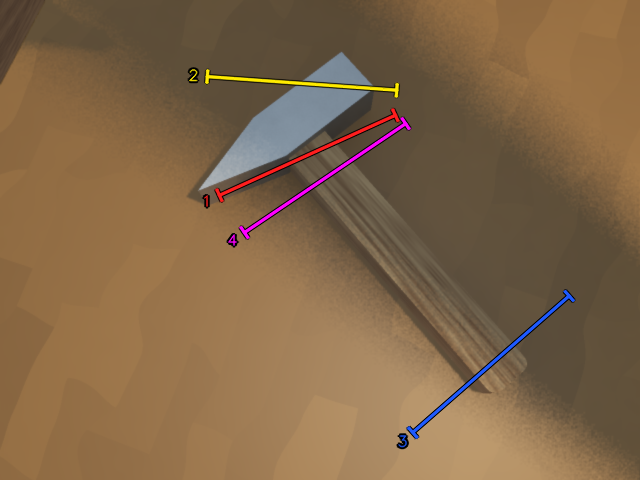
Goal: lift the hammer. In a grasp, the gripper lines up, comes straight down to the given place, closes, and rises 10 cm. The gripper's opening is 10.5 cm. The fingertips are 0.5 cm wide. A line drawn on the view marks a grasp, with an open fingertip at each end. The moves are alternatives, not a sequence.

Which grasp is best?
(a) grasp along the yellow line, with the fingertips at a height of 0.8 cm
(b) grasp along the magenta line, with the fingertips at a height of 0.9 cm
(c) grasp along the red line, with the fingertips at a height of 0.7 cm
(b)
